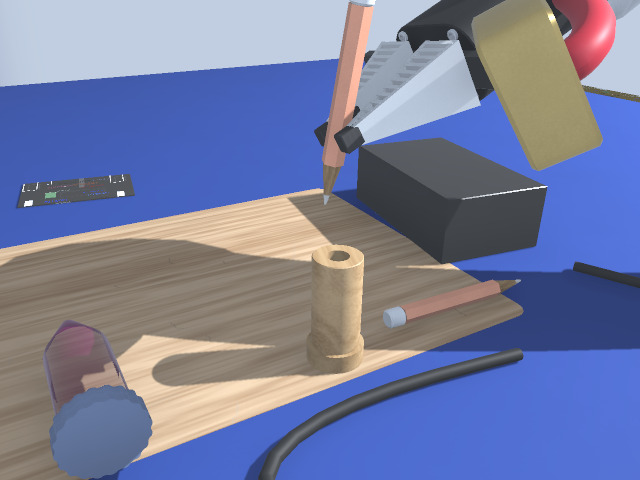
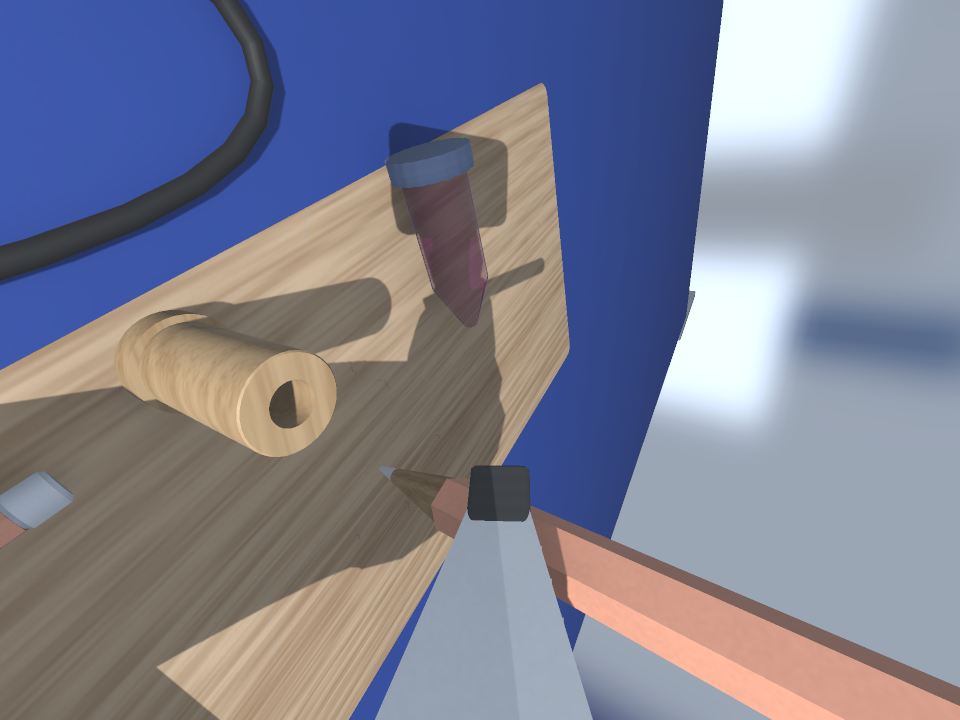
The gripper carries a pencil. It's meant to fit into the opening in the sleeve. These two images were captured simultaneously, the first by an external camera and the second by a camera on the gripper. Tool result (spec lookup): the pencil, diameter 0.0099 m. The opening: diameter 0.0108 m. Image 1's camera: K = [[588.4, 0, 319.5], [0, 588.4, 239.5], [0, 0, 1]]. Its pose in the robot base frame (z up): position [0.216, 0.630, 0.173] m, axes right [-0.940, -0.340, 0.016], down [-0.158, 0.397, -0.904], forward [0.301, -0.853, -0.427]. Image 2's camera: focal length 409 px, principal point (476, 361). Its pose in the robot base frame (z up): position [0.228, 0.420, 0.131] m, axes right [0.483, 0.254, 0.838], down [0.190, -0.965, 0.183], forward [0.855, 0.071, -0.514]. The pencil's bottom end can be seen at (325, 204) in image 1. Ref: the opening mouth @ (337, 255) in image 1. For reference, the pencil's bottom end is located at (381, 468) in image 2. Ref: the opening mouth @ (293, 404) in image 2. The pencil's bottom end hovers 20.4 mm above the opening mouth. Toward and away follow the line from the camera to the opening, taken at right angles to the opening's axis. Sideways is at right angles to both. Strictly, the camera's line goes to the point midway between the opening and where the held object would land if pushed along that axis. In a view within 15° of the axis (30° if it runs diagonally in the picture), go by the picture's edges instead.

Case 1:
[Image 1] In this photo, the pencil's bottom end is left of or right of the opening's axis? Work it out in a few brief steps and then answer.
Leading end at (325, 204), opening at (337, 255)
Gap along the axis ≈ 20.4 mm
Pushed straight in, it lands at (324, 245)
Its miss has a component of 14.0 px left
Scale that way ≈ 2.21 px/mm
Offset = 14.0 / 2.21 = 6.3 mm
So: Left
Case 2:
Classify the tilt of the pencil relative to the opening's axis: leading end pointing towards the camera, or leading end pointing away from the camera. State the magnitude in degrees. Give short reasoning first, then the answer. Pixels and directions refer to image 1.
If it were straight, the pencil would be seen about 68° from end-on
It's seen about 64° from end-on
Its tail end leans 68 - 64 = 4° towards the camera, so its leading end points away from the camera
So: 4 degrees away
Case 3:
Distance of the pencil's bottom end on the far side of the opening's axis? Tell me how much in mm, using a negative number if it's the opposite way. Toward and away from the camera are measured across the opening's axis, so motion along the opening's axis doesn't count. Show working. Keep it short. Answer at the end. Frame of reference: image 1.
Image 1: leading end at (325, 204), opening at (337, 255)
Image 2: leading end at (381, 468), opening at (293, 404)
Let g be the gap along the axis, d the offset away from image 1's camera, and s the offset to the right in image 1
s ≈ -6.3 mm
In image 1 it looks 22.8 mm out along the axis: 0.89 g + 0.45 d + 0.01 s = 22.8
In image 2 it looks 5.6 mm across the axis (down is positive): 0.86 d + 0.51 s = 5.6
Solving: g = 20.5 mm, d = 10.2 mm
So: +10.2
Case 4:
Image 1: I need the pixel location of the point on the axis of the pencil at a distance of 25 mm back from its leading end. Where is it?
(334, 152)
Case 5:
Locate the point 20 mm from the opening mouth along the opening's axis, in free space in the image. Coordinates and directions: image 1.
(339, 214)
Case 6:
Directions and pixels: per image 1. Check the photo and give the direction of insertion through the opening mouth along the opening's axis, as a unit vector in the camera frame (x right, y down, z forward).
[-0.02, 0.90, 0.43]
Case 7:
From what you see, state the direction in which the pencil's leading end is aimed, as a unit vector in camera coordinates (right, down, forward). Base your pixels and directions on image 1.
[-0.16, 0.86, 0.49]
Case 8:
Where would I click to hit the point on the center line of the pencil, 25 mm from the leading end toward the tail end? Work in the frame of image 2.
(471, 512)
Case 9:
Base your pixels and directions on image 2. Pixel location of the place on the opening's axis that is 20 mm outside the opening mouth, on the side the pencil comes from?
(357, 429)
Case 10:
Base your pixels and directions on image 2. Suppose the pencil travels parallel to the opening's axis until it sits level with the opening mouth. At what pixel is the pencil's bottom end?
(318, 440)
